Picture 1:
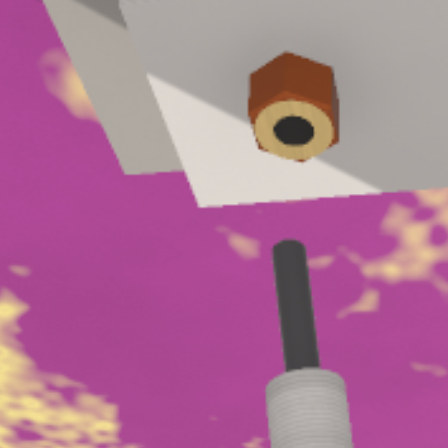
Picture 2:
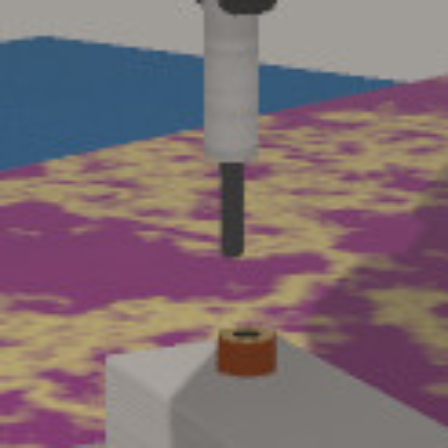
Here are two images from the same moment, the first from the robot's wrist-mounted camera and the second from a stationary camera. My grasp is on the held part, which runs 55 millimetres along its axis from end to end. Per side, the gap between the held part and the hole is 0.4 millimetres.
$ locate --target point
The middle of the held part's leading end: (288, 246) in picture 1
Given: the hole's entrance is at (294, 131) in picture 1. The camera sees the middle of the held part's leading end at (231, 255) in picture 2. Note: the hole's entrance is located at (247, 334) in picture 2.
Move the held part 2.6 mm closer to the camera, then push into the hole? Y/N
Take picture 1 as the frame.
No. Swing the held part's tail end 7° left and 3° closer to the camera, pivoting on its tip. Then make that move, and guide it straight in.
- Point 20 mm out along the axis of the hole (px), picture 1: (289, 278)
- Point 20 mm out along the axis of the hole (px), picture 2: (248, 218)
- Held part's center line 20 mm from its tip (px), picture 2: (231, 142)
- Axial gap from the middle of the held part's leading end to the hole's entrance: 13.8 mm
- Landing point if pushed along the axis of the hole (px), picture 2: (231, 335)
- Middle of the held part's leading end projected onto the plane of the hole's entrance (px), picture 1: (291, 147)
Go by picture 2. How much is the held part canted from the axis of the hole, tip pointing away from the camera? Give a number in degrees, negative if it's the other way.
8
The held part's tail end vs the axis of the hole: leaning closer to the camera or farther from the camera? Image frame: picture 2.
Closer
